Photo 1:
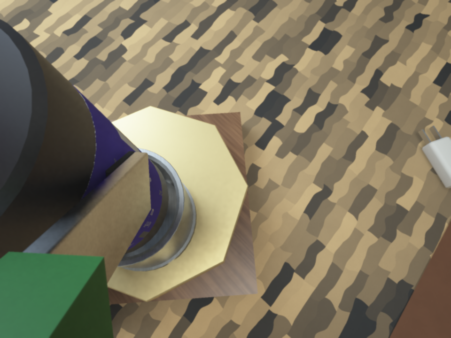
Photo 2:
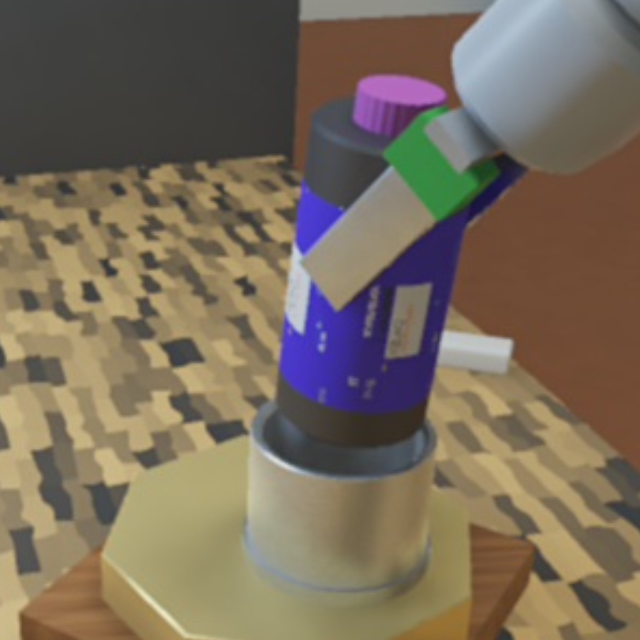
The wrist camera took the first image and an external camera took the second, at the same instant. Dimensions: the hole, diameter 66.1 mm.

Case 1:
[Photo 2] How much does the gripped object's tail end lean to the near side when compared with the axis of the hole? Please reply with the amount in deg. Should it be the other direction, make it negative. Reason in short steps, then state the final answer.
If it were straight, the gripped object would be seen about 61° from end-on
It's seen about 57° from end-on
Its tail end leans 61 - 57 = 4° to the near side, so its leading end points to the far side
Final answer: 4

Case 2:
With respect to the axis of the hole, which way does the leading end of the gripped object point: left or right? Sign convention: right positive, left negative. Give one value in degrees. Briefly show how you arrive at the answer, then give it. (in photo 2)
Leading end at (349, 407)
50 mm back along its center line: (367, 298)
If it were straight, that would be at (357, 293)
The difference has a component of 10.1 px right
At about 2.61 px/mm, that's 10.1 / 2.61 = 3.9 mm
Its tail end leans asin(3.9 / 50) = 4° that way, so its leading end points left
Final answer: -4
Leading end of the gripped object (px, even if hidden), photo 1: (117, 201)
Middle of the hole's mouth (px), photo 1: (123, 202)
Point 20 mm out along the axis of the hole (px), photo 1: (112, 194)
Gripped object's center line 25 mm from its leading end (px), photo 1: (99, 195)
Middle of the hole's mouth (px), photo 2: (343, 429)
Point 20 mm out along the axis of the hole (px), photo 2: (346, 386)
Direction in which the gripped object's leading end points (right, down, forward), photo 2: [-0.08, 0.87, 0.49]
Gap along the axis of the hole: 10.9 mm
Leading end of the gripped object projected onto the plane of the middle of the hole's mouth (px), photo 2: (347, 430)
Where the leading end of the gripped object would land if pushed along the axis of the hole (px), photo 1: (123, 205)
